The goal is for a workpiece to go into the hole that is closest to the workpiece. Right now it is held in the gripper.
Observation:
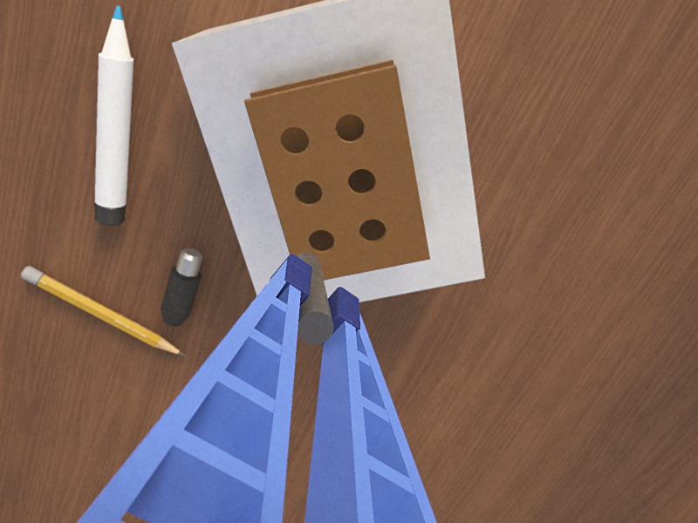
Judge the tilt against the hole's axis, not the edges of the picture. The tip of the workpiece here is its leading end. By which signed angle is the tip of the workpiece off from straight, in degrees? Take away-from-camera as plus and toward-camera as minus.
+9°
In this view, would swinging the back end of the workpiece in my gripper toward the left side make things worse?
No
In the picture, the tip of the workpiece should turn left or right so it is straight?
right
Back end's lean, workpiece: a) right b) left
a
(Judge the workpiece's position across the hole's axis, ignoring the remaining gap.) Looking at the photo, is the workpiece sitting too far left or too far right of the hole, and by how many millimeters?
Too far right, 2.8 mm
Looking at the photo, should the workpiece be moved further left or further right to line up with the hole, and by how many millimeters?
Further left, 2.8 mm
